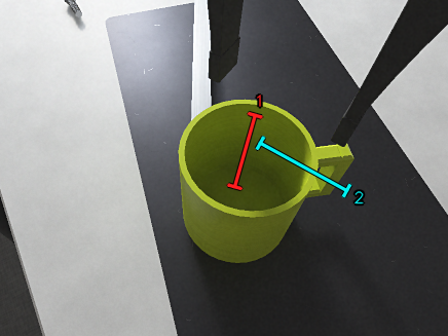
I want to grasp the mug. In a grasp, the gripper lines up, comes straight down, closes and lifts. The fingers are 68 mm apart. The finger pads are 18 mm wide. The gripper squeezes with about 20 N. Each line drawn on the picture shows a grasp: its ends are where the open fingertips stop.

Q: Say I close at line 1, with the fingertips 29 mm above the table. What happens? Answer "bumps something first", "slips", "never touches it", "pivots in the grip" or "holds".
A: holds
